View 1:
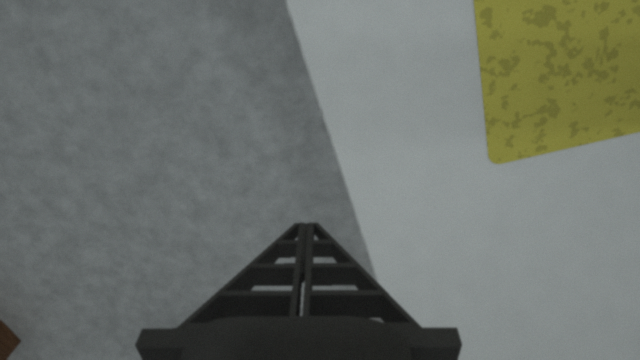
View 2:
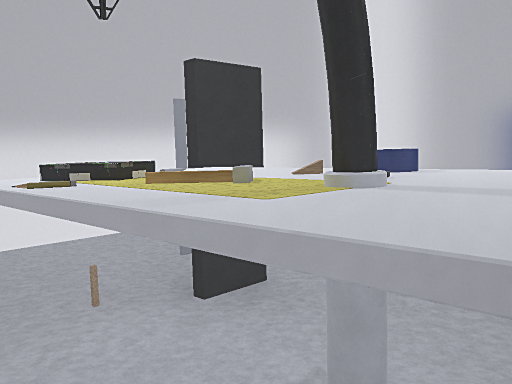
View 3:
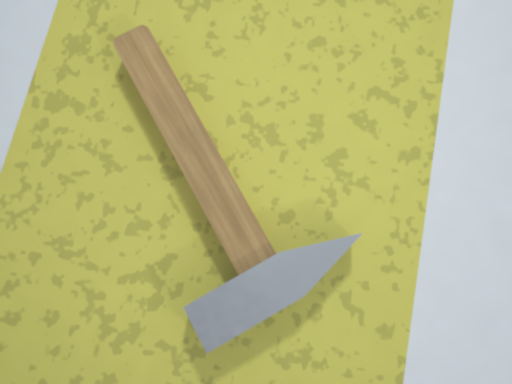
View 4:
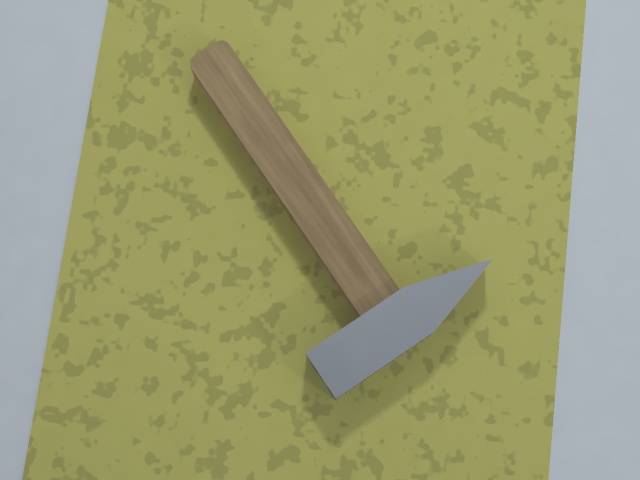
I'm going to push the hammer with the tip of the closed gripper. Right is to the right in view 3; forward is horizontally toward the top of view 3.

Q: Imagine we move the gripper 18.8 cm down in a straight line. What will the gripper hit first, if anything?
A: Nothing
